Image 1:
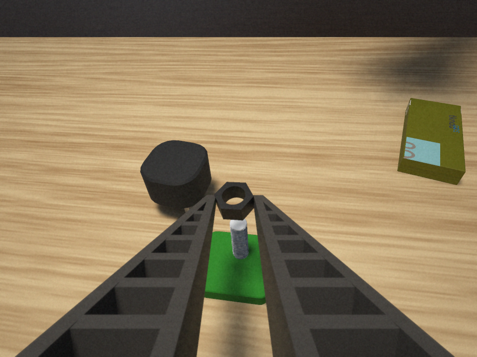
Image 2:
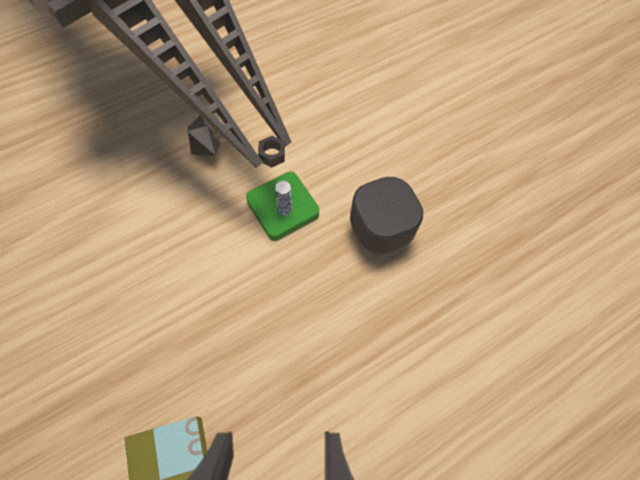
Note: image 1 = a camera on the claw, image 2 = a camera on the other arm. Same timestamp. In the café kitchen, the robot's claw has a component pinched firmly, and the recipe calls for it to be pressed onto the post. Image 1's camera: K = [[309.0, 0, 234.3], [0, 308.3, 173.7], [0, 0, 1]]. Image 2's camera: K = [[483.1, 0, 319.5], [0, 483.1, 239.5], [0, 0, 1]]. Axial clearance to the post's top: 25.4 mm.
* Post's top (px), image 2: (282, 186)

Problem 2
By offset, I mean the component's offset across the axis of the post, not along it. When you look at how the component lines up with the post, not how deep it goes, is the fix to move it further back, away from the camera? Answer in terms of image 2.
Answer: No

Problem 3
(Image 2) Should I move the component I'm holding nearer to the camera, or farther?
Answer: I should move it nearer.

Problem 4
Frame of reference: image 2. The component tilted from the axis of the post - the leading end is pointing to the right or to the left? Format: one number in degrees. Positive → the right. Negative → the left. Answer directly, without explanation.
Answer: -1.8
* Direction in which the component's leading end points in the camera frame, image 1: [0.11, 0.69, 0.72]
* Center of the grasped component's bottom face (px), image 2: (272, 156)
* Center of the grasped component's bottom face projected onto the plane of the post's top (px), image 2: (274, 178)
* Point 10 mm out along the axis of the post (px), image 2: (282, 178)
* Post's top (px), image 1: (238, 222)
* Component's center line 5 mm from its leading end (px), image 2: (271, 151)
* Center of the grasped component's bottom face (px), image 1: (235, 206)
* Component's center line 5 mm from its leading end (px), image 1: (234, 199)
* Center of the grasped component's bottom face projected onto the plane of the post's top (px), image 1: (238, 236)
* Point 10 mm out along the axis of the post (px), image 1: (237, 211)

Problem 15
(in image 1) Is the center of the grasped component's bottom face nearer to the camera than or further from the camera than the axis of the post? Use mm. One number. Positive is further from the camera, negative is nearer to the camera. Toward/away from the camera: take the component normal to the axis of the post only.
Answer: -8.8

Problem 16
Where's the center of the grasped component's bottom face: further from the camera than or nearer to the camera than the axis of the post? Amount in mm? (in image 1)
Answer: 8.8 mm nearer
